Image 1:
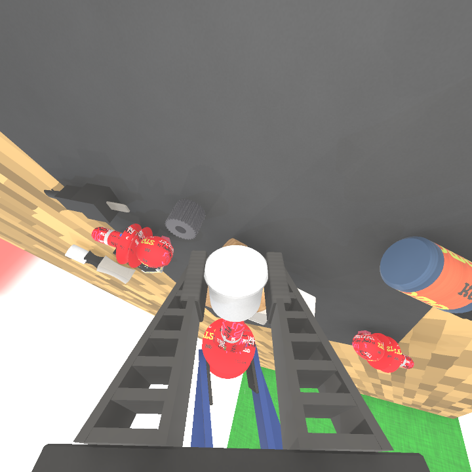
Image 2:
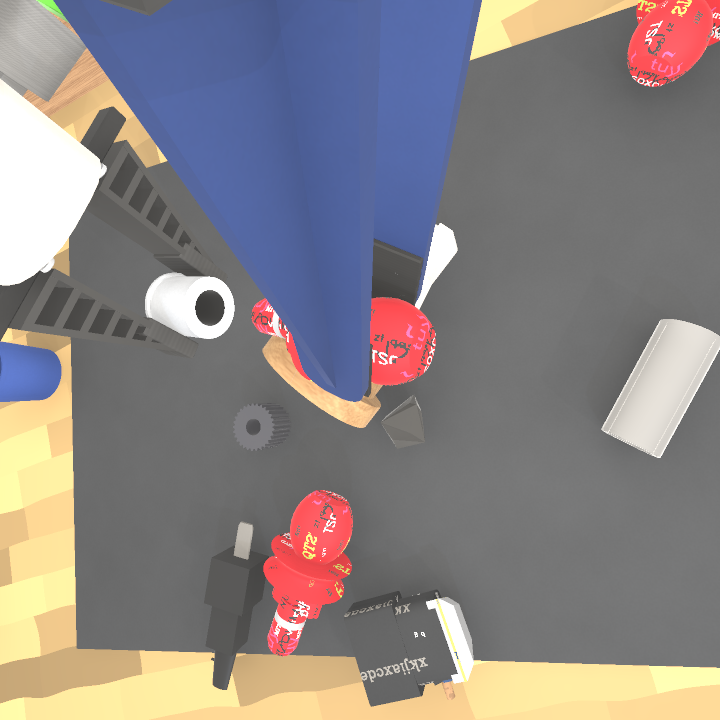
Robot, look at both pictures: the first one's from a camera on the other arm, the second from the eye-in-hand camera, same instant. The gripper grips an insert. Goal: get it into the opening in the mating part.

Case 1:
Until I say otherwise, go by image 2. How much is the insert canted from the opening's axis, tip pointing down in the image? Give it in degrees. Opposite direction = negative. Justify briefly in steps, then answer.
Tip at [262, 314]
50 mm back along its center line: [367, 337]
If it were straight, that would be at [373, 323]
The difference has a component of 14.6 px down in the image
At about 3.06 px/mm, that's 14.6 / 3.06 = 4.8 mm
Its tail end leans asin(4.8 / 50) = 6° that way, so its tip points up in the image
=> -6

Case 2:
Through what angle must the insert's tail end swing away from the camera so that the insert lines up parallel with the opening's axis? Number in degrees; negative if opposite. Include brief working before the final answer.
Tip at [262, 314]
50 mm back along its center line: [367, 337]
If it were straight, that would be at [373, 323]
The difference has a component of 3.8 px towards the camera
At about 1.55 px/mm, that's 3.8 / 1.55 = 2.5 mm
Its tail end leans asin(2.5 / 50) = 3° that way, so its tip points away from the camera
=> 3

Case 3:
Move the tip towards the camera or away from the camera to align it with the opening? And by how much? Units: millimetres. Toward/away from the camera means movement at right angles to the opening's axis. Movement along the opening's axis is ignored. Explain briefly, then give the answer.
Image 2: tip at [262, 314], opening at [210, 308]
Image 1: tip at [234, 320], opening at [235, 297]
Let g be the gap along the axis, d the offset away from image 2's camera, and s the offset downward in image 2
s ≈ 1.0 mm
In image 2 it looks 19.1 mm out along the axis: 0.63 g + 0.77 d = 19.1
In image 1 it looks 13.2 mm out along the axis: 0.54 g - 0.77 d - 0.34 s = 13.2
Solving: g = 27.9 mm, d = 2.0 mm
=> 2.0 mm towards

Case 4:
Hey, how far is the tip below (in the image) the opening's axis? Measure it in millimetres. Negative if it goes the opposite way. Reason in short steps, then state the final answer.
Tip at [262, 314], opening at [210, 308]
Gap along the axis ≈ 27.9 mm
Pushed straight in, it lands at [213, 310]
Its miss has a component of 2.4 px down in the image
Scale that way ≈ 2.4 px/mm
Offset = 2.4 / 2.4 = 1.0 mm
=> 1.0

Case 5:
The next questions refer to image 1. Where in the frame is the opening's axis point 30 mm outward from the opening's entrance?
[234, 325]

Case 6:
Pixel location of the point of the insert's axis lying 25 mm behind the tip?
[230, 338]

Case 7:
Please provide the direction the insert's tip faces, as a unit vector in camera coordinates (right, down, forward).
[0.12, -0.75, -0.65]

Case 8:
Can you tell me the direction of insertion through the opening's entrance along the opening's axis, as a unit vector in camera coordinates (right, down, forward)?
[0.02, -0.75, -0.66]

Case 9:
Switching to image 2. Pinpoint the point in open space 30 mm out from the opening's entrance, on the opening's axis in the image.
[263, 311]

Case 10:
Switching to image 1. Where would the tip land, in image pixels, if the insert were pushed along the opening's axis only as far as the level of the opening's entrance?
[235, 293]
